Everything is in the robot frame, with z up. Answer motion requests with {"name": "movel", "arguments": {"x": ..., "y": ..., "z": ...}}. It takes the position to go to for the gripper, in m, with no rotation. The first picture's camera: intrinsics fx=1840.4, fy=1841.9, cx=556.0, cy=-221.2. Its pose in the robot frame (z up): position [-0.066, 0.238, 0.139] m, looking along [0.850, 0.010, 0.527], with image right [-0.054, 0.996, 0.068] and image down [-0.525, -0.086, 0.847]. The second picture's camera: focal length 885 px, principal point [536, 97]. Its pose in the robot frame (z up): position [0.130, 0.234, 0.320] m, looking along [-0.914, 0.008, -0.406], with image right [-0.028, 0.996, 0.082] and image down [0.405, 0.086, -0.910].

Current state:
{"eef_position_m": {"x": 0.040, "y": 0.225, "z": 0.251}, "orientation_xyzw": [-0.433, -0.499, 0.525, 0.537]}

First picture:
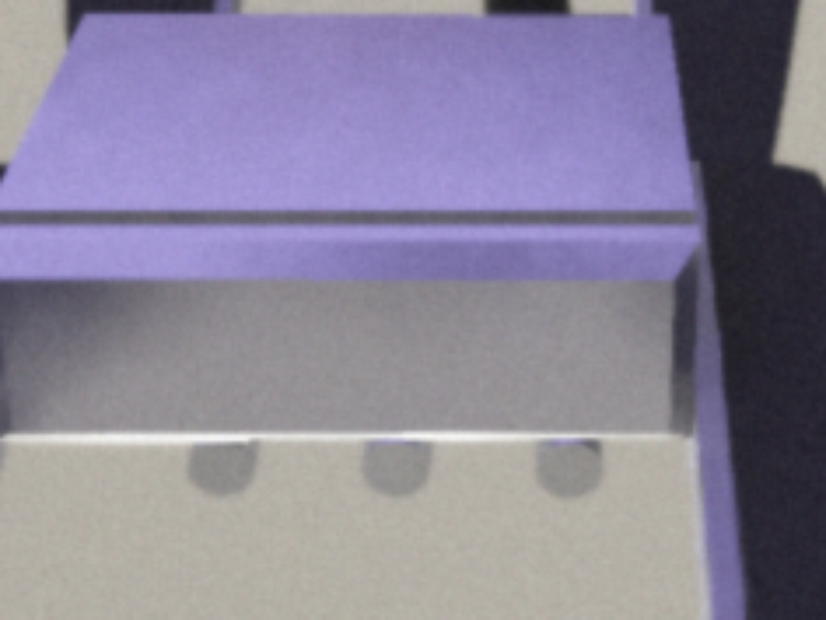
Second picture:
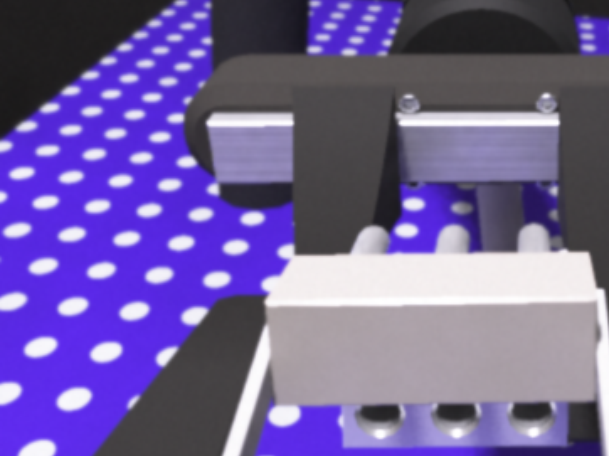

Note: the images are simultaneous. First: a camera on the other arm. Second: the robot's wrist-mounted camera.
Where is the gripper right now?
{"x": 0.040, "y": 0.225, "z": 0.251}
